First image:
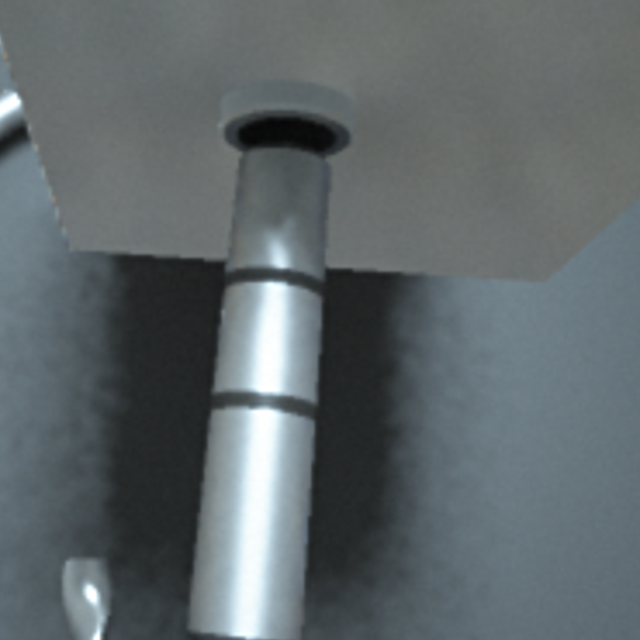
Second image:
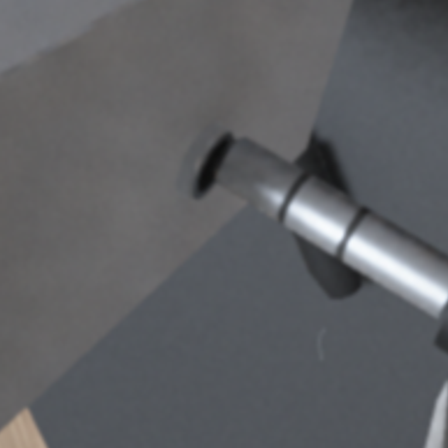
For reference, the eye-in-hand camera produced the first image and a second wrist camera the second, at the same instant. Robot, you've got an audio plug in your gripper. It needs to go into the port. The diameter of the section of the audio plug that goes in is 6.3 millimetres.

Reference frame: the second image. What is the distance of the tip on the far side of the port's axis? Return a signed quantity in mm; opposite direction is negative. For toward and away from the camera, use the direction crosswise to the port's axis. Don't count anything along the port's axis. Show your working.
The second image: tip at [226, 156], port at [213, 165]
The first image: tip at [285, 153], port at [286, 136]
Let g be the gap along the axis, d the offset away from the second image's camera, and s the offset downward in the second image
s ≈ -1.6 mm
In the second image it looks 0.8 mm out along the axis: 0.95 g + 0.31 d = 0.8
In the first image it looks 0.0 mm across the axis (right is positive): -0.67 d - 0.75 s = 0.0
Solving: g = 0.3 mm, d = 1.8 mm
Answer: 1.8

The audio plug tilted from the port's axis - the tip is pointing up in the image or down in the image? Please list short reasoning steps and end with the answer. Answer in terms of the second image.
Tip at [226, 156]
20 mm back along its center line: [378, 247]
If it were straight, that would be at [381, 241]
The difference has a component of 7.2 px down in the image
At about 9.25 px/mm, that's 7.2 / 9.25 = 0.8 mm
Its back end leans asin(0.8 / 20) = 2° that way, so its tip points up in the image
Answer: up

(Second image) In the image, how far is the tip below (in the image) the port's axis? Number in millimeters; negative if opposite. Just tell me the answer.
-1.6

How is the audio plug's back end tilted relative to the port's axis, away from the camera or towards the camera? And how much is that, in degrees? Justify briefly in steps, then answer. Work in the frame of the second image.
If it were straight, the audio plug would be seen about 72° from end-on
It's seen about 73° from end-on
Its back end leans 73 - 72 = 1° away from the camera, so its tip points towards the camera
Answer: away, 1°
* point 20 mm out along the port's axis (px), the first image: [273, 454]
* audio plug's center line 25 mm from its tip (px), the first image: [250, 555]
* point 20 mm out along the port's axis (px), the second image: [369, 252]
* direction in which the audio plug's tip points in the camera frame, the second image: [-0.81, -0.47, 0.36]
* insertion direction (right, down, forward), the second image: [-0.82, -0.43, 0.38]
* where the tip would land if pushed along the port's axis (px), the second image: [224, 155]
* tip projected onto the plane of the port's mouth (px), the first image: [286, 150]

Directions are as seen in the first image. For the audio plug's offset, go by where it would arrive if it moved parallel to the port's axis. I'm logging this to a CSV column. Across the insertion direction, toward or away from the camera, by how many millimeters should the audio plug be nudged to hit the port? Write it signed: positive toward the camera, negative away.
2.4

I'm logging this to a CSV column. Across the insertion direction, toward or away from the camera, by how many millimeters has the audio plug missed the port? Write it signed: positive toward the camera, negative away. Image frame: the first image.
-2.4
